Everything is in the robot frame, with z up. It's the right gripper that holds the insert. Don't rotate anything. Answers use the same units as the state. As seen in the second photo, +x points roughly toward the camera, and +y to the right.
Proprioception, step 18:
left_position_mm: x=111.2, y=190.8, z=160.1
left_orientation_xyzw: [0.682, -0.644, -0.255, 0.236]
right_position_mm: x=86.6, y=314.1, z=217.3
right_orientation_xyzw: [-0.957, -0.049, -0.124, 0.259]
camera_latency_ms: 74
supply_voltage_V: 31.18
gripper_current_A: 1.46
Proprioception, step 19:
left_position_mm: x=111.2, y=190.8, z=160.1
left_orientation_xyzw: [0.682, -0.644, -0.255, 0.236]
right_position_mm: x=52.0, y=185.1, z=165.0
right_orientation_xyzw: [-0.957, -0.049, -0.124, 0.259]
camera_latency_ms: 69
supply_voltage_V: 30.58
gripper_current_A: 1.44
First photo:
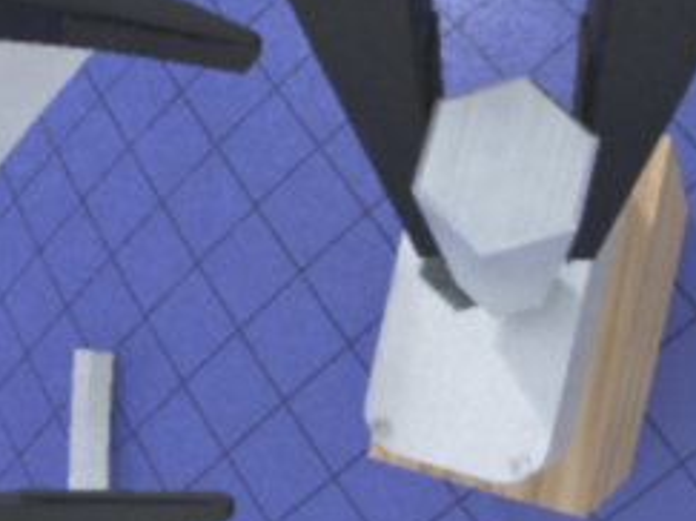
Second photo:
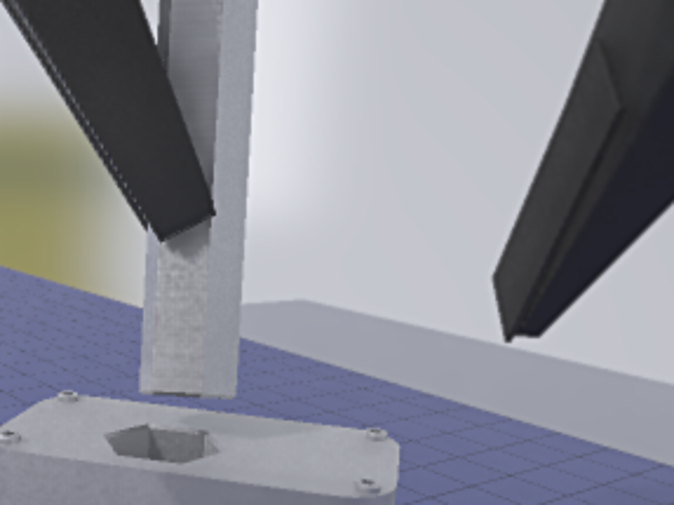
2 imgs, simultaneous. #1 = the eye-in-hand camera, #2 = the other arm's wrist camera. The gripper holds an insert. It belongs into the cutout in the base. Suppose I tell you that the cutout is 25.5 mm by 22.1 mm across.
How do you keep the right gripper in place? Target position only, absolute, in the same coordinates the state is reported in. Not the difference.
x=52.0, y=185.1, z=165.0

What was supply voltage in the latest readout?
30.58 V
